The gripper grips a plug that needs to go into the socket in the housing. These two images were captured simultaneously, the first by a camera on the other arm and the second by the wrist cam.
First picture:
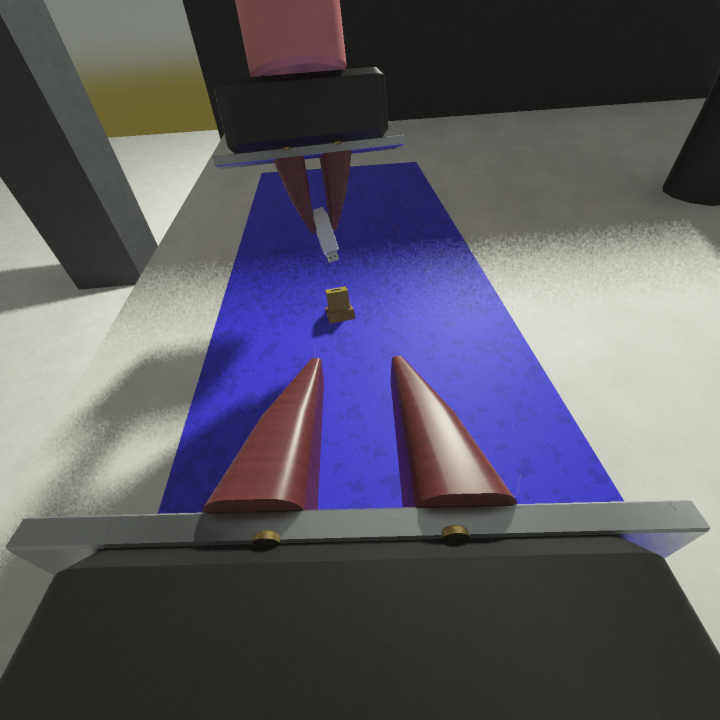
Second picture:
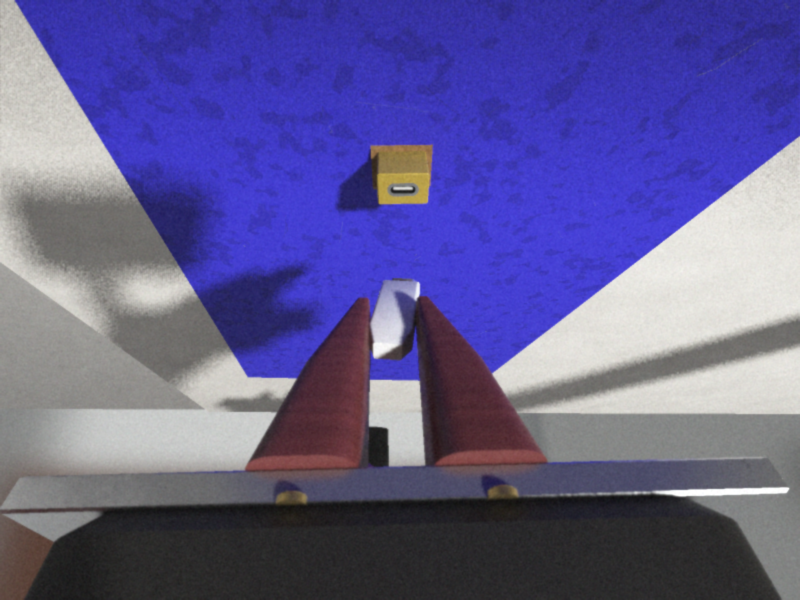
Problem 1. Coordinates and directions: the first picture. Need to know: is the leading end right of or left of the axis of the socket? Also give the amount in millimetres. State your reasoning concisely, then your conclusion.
Leading end at (334, 261), socket at (336, 289)
Gap along the axis ≈ 27.0 mm
Pushed straight in, it lands at (339, 295)
Its miss has a component of 1.8 px right
Scale that way ≈ 1.24 px/mm
Offset = 1.8 / 1.24 = 1.5 mm
Final answer: Right, 1.5 mm
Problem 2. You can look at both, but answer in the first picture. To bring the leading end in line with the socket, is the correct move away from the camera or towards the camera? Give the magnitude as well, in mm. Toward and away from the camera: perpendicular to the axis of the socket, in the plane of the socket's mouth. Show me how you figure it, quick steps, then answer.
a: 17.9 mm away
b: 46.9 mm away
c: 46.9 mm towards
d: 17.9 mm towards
The first picture: leading end at (334, 261), socket at (336, 289)
The second picture: leading end at (403, 281), socket at (403, 189)
Let g be the gap along the axis, d the offset away from the first picture's camera, and s the offset to the right in the first picture
s ≈ 1.4 mm
In the first picture it looks 21.0 mm out along the axis: 0.96 g + 0.28 d = 21.0
In the second picture it looks 29.1 mm out along the axis: 0.51 g - 0.84 d + 0.16 s = 29.1
Solving: g = 27.1 mm, d = -17.9 mm
Final answer: a
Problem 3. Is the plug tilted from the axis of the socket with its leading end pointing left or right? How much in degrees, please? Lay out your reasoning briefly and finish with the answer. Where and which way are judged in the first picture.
Leading end at (334, 261)
30 mm back along its center line: (321, 221)
If it were straight, that would be at (328, 219)
The difference has a component of 6.9 px left
At about 1.38 px/mm, that's 6.9 / 1.38 = 5.0 mm
Its back end leans asin(5.0 / 30) = 10° that way, so its leading end points right
Final answer: Right, 10°
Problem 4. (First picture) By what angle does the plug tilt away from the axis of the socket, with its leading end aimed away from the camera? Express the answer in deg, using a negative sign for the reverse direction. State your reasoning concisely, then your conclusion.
If it were straight, the plug would be seen about 78° from end-on
It's seen about 94° from end-on
Its back end leans 94 - 78 = 16° away from the camera, so its leading end points towards the camera
Final answer: -16
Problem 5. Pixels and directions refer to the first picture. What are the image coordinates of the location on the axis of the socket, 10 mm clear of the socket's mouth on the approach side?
(334, 278)
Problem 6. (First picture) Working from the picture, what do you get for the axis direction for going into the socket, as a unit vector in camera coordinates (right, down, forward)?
[0.11, 0.88, 0.46]
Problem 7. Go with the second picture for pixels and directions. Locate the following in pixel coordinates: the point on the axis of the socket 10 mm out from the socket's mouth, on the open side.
(404, 205)
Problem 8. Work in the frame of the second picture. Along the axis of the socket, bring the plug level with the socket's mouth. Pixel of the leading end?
(400, 232)
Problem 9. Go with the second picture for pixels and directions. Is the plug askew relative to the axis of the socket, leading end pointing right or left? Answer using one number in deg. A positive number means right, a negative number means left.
7
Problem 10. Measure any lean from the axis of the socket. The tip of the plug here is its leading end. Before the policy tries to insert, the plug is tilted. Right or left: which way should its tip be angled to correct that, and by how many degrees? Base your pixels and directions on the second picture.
Left, 7 degrees
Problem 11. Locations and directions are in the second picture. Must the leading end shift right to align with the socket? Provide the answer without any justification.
Yes
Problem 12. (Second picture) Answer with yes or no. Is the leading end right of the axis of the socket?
No
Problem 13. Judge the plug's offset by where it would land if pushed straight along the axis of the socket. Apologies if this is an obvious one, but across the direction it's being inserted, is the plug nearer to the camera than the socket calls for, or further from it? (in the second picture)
further
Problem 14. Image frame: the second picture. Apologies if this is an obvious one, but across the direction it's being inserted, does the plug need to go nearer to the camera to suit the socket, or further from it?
nearer
